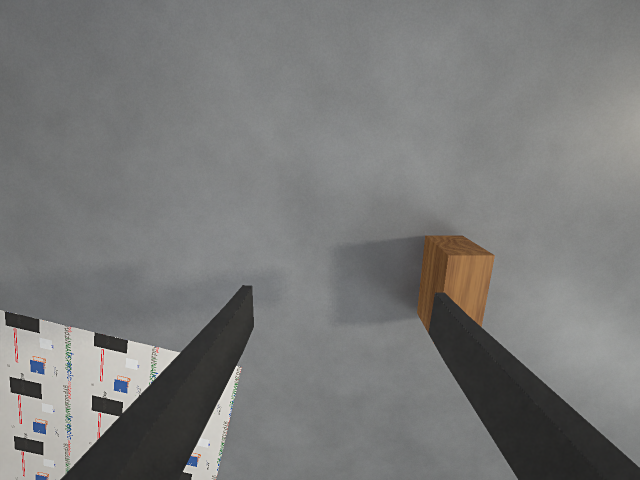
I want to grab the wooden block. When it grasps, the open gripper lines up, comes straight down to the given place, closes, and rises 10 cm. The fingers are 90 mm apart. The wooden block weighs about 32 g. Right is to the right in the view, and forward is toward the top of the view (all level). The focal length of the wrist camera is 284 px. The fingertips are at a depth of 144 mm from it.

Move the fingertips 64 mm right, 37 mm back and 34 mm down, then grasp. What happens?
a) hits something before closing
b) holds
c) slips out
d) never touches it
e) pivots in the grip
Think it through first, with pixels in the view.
Open fingertips: [367, 331] and [506, 336]
Their height above the table: 21 mm
Way in: clear.
The fingers overlap it by 17 mm from their tips.
Width at the pads: 24 mm
Once gripped, the pads press on it head-on.
Weight: about 32 g
Center of mass: [450, 288], 27 mm horizontally from the middle of where it's gripped
The pads can hold that.
Answer: b
